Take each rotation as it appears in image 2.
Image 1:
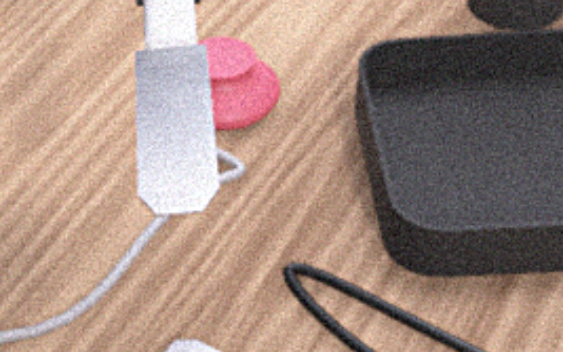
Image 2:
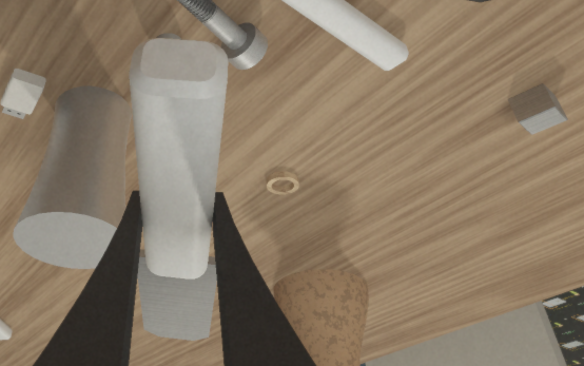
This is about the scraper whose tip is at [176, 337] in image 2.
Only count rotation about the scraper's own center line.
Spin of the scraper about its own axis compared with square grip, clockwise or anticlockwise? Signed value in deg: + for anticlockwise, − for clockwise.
-5
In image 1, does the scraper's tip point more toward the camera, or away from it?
toward
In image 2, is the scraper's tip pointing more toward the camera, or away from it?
away
